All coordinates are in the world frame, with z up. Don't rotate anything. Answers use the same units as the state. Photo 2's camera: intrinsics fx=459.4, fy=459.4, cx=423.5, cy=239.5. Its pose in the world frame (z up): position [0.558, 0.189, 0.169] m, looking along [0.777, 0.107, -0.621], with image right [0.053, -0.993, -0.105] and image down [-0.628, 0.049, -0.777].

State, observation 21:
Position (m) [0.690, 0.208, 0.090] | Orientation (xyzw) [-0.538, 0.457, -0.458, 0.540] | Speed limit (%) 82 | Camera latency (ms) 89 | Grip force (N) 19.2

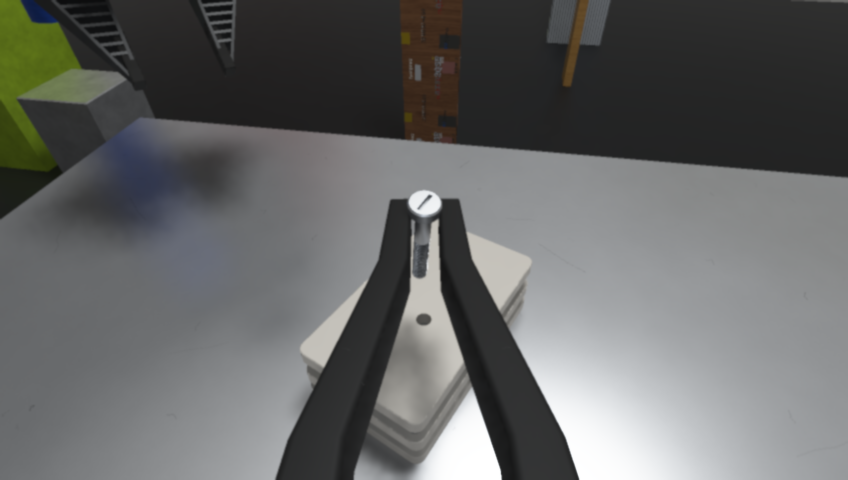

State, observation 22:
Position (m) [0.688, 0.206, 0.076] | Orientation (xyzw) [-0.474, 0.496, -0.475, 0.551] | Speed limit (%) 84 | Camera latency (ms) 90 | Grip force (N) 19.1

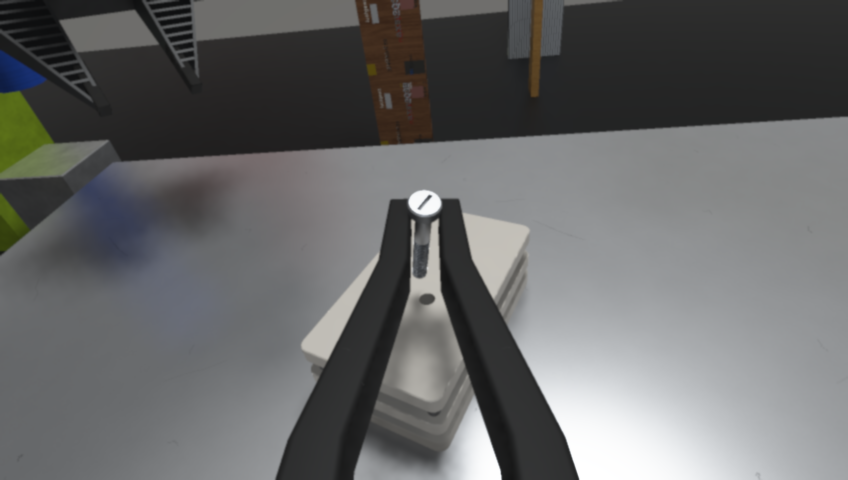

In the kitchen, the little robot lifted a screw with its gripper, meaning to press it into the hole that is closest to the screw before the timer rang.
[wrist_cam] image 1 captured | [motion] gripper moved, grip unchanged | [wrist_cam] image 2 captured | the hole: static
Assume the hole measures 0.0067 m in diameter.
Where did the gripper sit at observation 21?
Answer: [0.690, 0.208, 0.090]
